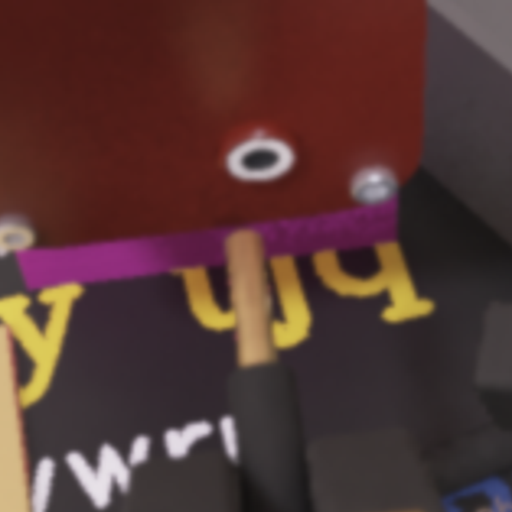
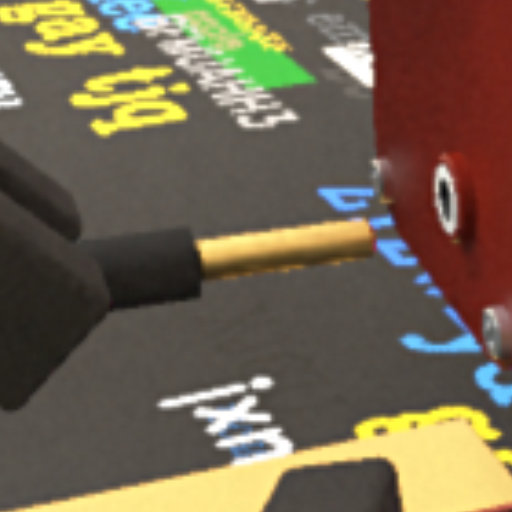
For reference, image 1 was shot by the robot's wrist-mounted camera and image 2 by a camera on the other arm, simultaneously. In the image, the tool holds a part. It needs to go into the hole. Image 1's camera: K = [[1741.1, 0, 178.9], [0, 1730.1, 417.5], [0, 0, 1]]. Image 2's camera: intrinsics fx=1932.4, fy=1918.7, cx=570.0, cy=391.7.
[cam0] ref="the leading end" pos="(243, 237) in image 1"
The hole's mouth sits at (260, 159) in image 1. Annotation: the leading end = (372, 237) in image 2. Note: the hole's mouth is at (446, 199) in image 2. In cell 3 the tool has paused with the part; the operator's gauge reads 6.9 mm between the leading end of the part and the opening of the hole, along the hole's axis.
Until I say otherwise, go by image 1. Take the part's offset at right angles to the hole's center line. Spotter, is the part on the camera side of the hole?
No
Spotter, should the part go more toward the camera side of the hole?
Yes
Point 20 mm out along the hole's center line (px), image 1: (280, 314)
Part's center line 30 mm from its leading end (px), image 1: (274, 481)
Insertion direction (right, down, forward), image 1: [-0.09, -0.87, 0.48]
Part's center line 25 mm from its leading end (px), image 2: (120, 272)
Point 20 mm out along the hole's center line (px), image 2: (246, 226)
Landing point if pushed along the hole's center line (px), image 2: (439, 228)
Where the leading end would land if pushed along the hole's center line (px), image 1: (237, 186)
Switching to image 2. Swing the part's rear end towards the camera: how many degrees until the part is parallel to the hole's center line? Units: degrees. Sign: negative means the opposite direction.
0
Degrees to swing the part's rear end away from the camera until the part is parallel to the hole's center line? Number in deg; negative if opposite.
0
